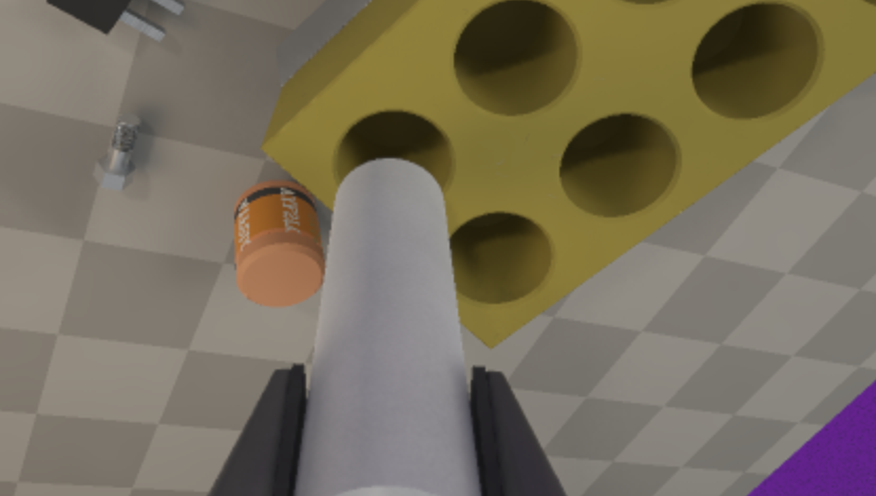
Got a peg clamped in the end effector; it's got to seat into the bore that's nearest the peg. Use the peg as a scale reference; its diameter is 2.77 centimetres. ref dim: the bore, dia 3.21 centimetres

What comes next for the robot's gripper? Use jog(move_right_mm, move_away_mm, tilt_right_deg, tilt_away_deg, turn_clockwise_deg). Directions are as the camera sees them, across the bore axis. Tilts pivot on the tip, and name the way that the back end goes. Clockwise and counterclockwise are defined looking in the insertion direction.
jog(1.2, -1.1, 0, 0, 0)

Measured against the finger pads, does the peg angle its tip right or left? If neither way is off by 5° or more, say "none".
none
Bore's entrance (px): (393, 165)
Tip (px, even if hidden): (389, 203)
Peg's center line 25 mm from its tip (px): (389, 259)
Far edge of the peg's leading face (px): (389, 243)
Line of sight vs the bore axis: 27°
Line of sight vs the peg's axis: 30°
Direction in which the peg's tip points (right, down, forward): [0.02, -0.42, 0.91]
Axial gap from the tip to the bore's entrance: 19.3 mm
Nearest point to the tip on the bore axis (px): (394, 199)
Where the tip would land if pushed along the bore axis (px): (389, 169)
